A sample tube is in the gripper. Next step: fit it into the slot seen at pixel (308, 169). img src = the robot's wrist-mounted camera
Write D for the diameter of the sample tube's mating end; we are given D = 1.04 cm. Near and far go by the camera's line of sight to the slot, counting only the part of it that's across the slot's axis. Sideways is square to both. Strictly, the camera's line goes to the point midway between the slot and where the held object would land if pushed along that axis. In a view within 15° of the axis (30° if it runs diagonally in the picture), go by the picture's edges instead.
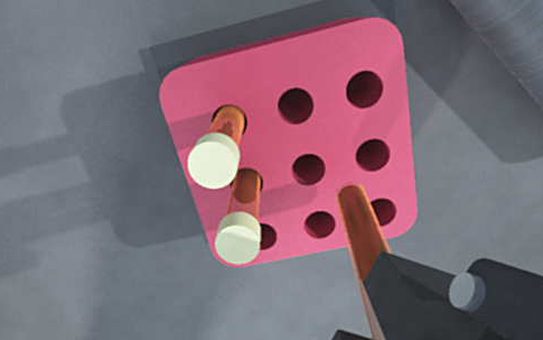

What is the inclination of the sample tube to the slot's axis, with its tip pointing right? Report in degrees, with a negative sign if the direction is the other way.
2
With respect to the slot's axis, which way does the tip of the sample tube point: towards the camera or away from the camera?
Towards
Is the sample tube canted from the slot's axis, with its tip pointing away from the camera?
No
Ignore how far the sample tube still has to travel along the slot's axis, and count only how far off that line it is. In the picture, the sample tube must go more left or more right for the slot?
More left
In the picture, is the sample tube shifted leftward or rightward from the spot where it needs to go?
It's shifted rightward.
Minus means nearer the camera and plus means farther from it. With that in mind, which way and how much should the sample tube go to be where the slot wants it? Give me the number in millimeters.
-9.8 mm
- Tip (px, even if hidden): [350, 194]
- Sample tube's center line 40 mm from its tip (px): [372, 260]
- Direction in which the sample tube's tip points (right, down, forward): [0.04, -0.48, 0.88]
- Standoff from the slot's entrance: 11.0 mm
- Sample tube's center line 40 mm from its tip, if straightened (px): [376, 254]
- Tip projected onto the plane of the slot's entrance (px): [344, 182]
